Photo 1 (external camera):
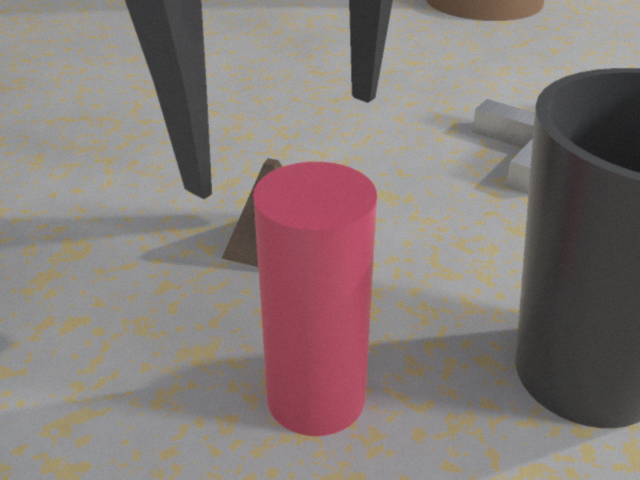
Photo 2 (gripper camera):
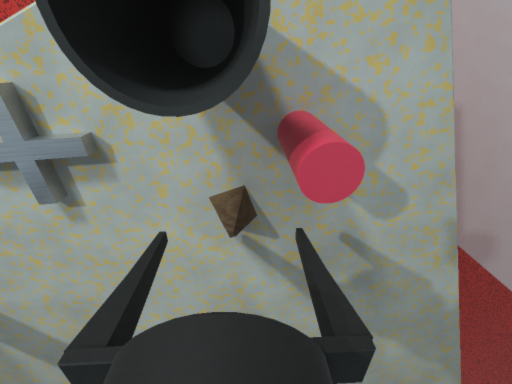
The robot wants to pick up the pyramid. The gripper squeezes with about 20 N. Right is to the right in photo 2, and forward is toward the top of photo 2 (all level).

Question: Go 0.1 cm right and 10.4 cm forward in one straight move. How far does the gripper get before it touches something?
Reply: About 3.4 cm
